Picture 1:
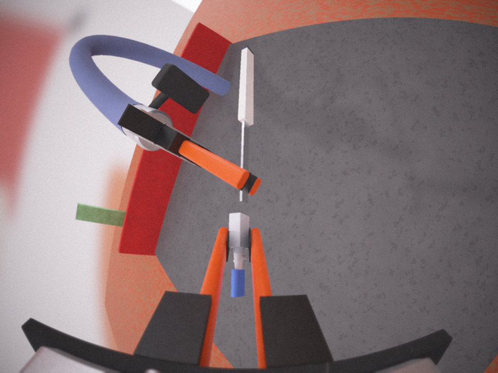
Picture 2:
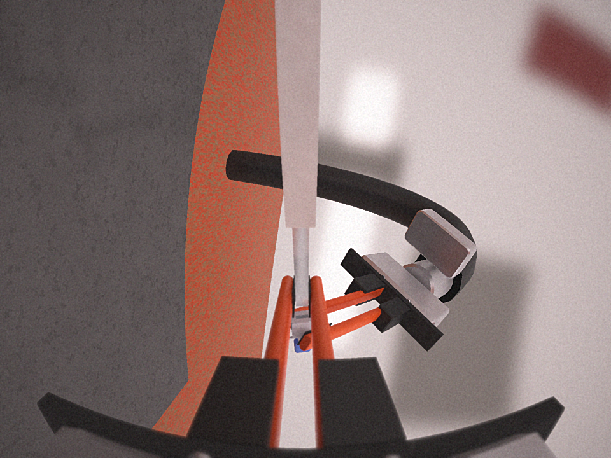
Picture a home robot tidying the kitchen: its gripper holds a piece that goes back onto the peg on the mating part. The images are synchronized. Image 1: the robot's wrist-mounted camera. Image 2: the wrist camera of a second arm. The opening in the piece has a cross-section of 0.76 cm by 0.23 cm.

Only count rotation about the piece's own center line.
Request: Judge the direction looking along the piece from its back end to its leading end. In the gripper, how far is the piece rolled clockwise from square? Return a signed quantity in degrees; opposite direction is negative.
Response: -27.8
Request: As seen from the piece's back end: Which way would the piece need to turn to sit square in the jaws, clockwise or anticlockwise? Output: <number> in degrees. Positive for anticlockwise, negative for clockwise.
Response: -27.8
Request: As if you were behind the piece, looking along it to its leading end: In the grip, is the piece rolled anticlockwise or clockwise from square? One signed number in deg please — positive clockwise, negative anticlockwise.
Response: -27.8
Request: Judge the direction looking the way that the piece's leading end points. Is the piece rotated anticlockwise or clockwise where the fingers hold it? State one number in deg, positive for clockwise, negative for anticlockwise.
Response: -27.8
